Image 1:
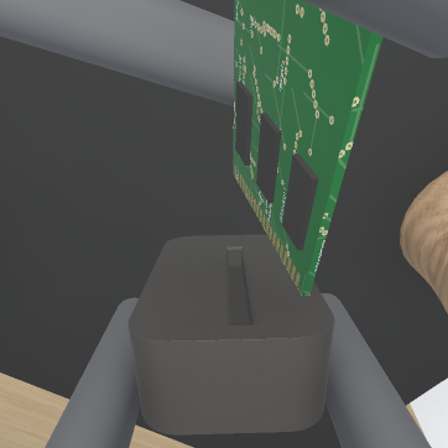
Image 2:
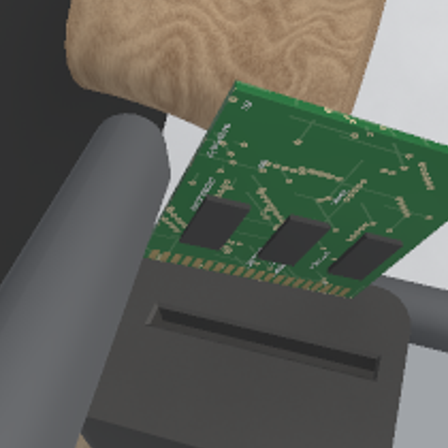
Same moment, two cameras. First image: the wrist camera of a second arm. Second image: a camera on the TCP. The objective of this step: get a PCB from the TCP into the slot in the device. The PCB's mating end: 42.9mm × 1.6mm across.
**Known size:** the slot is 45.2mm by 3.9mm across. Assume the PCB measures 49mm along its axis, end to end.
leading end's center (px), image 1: (265, 226)
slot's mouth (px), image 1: (237, 276)
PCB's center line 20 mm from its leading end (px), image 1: (274, 145)
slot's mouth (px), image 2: (260, 339)
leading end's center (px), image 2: (252, 275)
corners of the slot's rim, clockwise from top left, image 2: (157, 305), (376, 357), (373, 377), (149, 322)
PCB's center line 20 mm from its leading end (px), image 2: (295, 227)
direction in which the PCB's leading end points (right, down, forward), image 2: [-0.44, 0.59, 0.68]
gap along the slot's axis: 11.0 mm
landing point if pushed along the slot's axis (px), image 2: (257, 306)
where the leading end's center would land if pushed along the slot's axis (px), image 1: (264, 271)

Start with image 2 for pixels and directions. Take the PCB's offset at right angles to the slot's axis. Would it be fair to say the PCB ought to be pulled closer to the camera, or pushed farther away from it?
pulled

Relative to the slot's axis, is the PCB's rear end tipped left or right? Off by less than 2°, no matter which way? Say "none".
right

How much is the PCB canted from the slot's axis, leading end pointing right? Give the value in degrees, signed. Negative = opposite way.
-24

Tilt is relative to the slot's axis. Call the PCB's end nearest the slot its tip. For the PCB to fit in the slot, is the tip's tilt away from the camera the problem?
Yes

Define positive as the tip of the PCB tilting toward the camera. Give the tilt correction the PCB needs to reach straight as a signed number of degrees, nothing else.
12

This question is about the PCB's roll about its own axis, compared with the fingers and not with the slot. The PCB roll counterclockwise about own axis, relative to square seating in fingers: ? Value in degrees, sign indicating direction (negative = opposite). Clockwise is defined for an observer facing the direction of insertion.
-1

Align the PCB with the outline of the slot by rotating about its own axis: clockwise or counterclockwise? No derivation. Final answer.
clockwise

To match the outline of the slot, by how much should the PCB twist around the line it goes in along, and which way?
Clockwise, 17°.

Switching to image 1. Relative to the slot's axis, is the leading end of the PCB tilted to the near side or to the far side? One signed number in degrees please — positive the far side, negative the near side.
27

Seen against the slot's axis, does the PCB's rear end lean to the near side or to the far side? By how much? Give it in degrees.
27° to the near side
